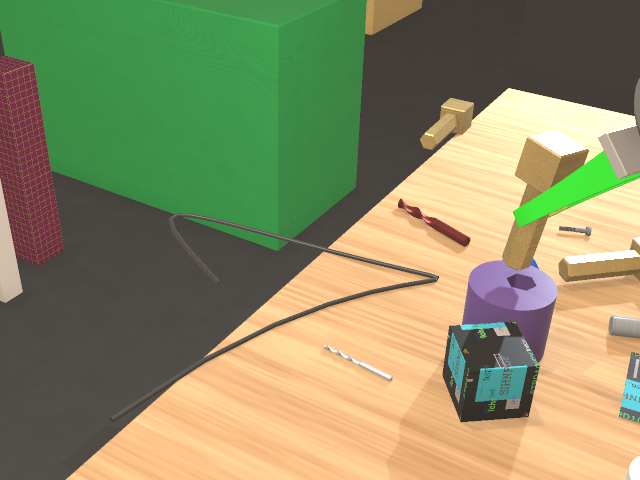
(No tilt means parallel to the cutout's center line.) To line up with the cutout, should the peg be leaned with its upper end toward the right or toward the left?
Its upper end should be leaned toward the left.

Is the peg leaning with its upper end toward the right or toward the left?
Its upper end is leaning toward the right.

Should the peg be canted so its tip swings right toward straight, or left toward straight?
Right

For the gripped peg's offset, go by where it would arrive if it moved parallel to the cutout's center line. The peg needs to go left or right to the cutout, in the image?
Right

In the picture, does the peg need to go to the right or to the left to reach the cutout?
It needs to go to the right.

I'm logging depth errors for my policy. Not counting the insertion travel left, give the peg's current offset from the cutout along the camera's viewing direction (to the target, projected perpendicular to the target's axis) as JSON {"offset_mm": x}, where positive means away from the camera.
{"offset_mm": 4.4}
